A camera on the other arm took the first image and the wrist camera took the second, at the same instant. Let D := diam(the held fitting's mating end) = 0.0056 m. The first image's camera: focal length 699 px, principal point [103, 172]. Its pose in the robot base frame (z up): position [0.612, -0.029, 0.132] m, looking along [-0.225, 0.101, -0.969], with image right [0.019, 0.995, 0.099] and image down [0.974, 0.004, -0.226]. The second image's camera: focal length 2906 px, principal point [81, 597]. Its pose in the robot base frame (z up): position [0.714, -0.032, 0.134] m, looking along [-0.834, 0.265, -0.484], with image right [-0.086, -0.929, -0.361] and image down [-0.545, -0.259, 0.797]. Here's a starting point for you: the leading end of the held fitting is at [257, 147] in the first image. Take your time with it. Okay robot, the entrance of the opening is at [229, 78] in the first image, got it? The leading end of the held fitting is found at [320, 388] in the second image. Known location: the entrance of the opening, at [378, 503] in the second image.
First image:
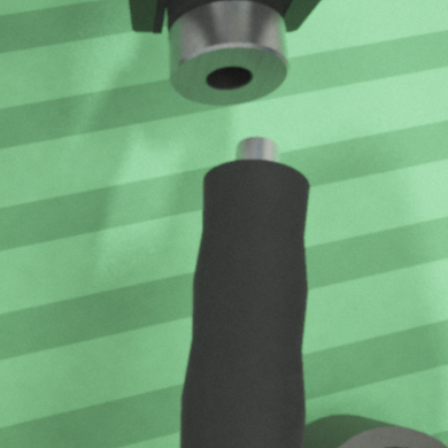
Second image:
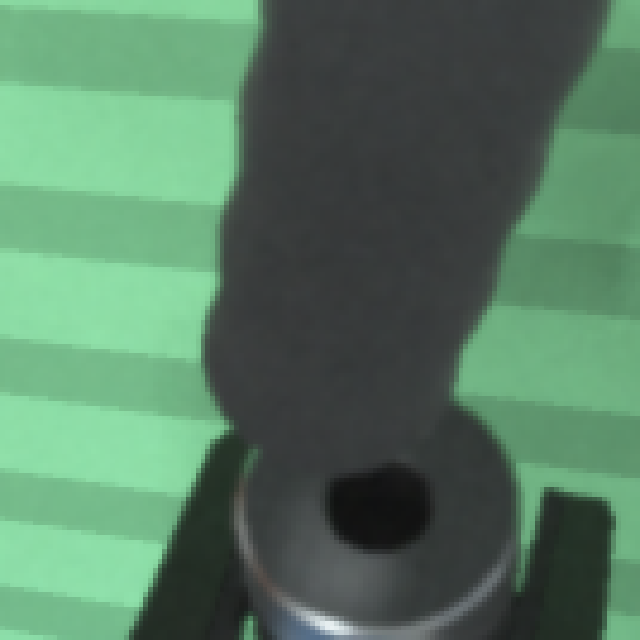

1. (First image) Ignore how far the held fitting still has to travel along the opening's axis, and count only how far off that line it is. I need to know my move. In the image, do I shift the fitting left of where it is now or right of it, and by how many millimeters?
Left of it, 3 mm
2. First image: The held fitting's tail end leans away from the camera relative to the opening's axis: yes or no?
No
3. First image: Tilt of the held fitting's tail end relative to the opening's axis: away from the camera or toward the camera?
Toward
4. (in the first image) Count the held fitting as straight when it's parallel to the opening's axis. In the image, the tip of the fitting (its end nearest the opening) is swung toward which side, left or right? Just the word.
right
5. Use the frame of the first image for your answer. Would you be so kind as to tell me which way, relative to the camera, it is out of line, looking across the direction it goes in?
Away from the camera
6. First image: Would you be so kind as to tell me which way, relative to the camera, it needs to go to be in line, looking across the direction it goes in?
Toward the camera
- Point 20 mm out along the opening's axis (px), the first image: [240, 218]
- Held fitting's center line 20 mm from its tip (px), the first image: [249, 289]
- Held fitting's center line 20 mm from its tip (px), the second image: [359, 248]
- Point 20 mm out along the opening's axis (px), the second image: [370, 335]
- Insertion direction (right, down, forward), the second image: [0.11, 0.39, 0.91]
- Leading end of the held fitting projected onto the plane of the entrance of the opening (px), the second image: [326, 464]
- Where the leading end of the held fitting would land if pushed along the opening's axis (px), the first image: [251, 85]
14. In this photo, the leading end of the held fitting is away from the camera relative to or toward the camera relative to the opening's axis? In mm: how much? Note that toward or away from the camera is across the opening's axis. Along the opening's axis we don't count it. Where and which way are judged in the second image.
3 mm away
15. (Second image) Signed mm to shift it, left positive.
-3 mm
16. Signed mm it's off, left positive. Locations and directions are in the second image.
3 mm
